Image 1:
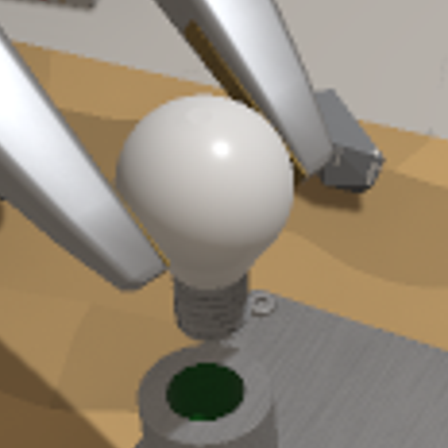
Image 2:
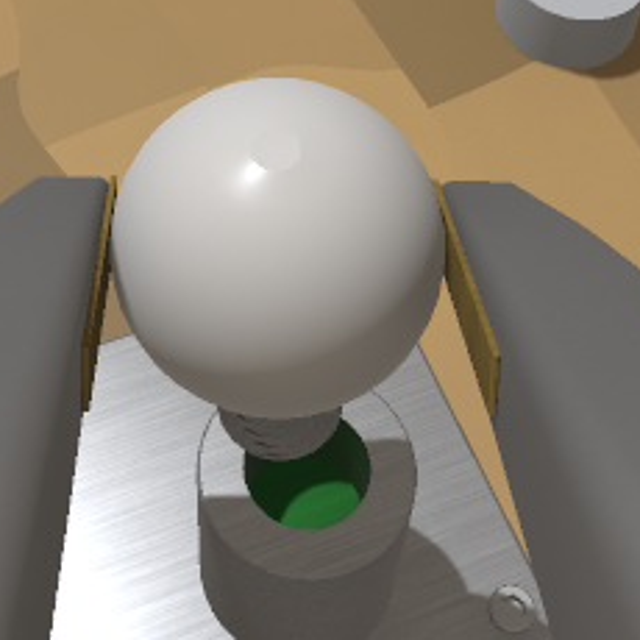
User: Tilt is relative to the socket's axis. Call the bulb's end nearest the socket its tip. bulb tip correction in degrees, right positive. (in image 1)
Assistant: 2
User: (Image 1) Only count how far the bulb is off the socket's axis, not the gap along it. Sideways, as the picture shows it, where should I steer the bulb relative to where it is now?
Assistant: Further left
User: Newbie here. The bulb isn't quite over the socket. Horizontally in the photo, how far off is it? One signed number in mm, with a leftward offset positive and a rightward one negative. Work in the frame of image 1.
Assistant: -3 mm
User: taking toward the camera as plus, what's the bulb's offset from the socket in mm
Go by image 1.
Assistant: -2 mm
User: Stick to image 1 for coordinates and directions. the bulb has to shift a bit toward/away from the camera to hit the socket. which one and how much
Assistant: toward, 2 mm
